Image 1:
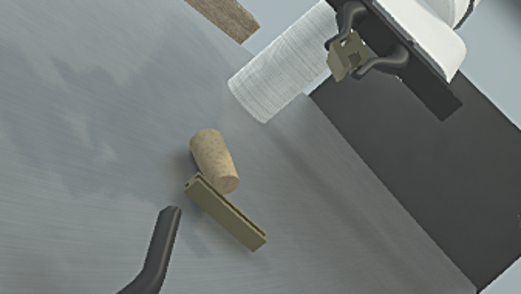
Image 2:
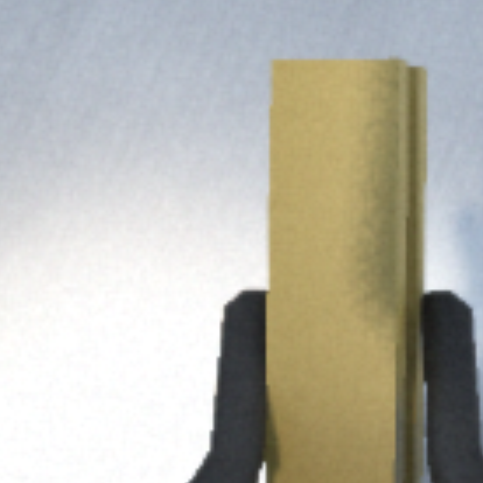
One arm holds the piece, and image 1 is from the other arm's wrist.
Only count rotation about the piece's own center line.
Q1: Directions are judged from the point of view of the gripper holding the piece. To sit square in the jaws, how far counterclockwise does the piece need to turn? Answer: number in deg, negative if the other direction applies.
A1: -16

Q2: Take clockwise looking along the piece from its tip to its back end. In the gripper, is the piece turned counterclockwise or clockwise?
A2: Clockwise

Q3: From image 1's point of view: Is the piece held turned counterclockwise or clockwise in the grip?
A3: Clockwise
